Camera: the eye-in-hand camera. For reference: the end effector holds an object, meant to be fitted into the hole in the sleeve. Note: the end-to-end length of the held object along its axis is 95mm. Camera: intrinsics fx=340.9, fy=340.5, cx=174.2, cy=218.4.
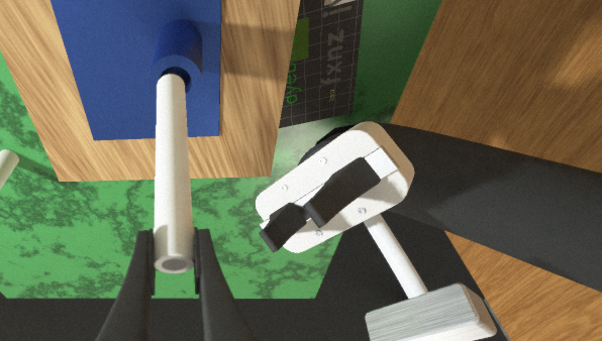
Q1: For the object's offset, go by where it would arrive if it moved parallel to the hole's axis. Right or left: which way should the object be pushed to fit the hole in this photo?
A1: It should be pushed to the right.

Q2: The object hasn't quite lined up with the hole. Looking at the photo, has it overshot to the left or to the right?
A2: It has overshot to the left.

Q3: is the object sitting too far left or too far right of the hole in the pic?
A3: too far left

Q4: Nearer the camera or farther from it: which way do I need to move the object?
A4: Farther from it.

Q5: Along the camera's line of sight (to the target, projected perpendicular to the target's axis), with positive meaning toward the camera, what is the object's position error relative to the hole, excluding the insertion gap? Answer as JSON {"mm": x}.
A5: {"mm": 5.7}

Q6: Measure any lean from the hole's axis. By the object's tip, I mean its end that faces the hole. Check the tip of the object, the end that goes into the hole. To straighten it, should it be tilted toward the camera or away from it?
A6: Away from it

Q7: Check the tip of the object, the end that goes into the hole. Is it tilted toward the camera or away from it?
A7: Toward the camera

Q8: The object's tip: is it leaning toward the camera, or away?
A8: toward

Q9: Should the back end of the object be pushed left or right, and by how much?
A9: Left, 5°

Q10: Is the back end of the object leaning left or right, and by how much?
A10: Right, 5°
